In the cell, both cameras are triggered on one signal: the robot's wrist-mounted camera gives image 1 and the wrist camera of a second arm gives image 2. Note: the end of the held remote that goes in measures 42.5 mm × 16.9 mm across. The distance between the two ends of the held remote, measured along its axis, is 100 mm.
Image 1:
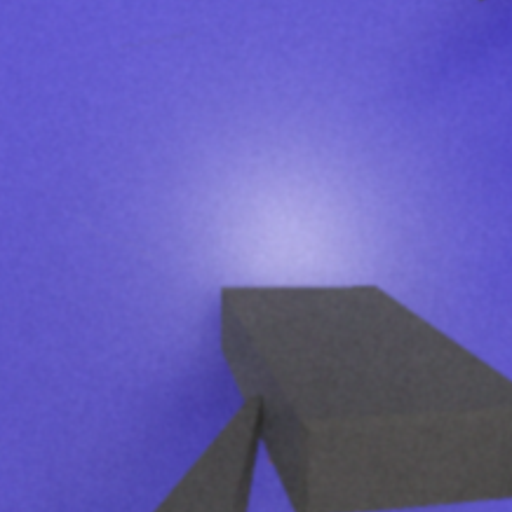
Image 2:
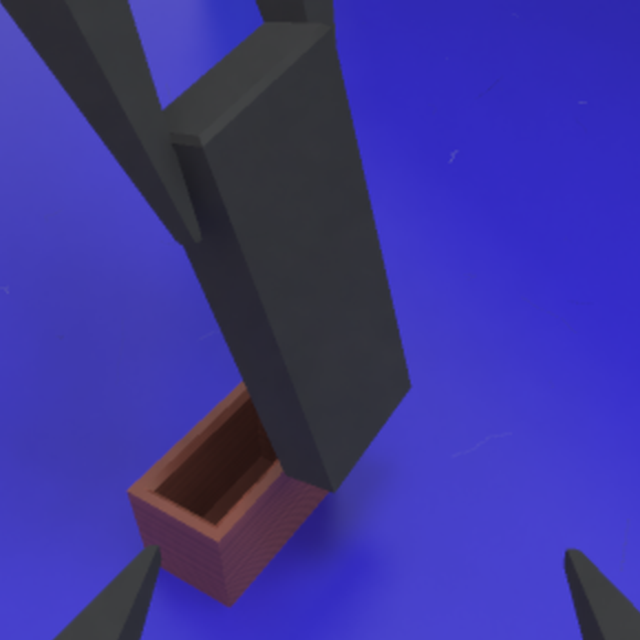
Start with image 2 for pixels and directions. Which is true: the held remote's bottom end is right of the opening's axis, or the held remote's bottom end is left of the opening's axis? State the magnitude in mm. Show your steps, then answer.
Tip at (350, 433), opening at (236, 450)
Gap along the axis ≈ 4.5 mm
Pushed straight in, it lands at (350, 444)
Its miss has a component of 114.5 px right
Scale that way ≈ 3.45 px/mm
Offset = 114.5 / 3.45 = 33.2 mm
So: 33.2 mm right
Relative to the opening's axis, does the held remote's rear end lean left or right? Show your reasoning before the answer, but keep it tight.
Tip at (350, 433)
50 mm back along its center line: (304, 291)
If it were straight, that would be at (356, 287)
The difference has a component of 51.8 px left
At about 4.21 px/mm, that's 51.8 / 4.21 = 12.3 mm
Its rear end leans asin(12.3 / 50) = 14° that way, so its tip points right
So: left
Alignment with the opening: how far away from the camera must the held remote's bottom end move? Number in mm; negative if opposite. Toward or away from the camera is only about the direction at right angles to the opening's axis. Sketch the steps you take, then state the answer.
Image 2: tip at (350, 433), opening at (236, 450)
Image 1: tip at (298, 315), opening at (369, 406)
Let g be the gap along the axis, d the offset away from image 2's camera, and s the offset to the right in image 2
s ≈ 33.1 mm
In image 2 it looks 1.1 mm out along the axis: 0.68 g + 0.73 d - 0.08 s = 1.1
In image 1 it looks -6.1 mm across the axis (down is positive): 0.98 d - 0.21 s = -6.1
Solving: g = 4.6 mm, d = 0.9 mm
So: -0.9
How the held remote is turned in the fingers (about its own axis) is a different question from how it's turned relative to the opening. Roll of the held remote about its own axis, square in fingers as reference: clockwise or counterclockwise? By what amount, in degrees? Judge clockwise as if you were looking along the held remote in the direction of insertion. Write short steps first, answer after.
Across its tip, its midline runs from (313, 483) to (385, 386)
Square in the fingers, that would run from (316, 485) to (382, 385)
So it's rolled about 3° clockwise
So: 3° clockwise
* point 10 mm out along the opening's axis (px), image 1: (375, 411)
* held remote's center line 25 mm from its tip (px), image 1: (320, 340)
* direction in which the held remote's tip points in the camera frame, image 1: [-0.31, -0.31, 0.90]
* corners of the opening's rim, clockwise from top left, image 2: (152, 486), (254, 388), (313, 416), (214, 521)
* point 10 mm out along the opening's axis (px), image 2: (232, 425)
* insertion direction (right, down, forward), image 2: [-0.03, 0.60, 0.80]
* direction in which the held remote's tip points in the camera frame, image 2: [0.22, 0.58, 0.78]
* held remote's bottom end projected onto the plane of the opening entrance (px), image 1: (297, 314)
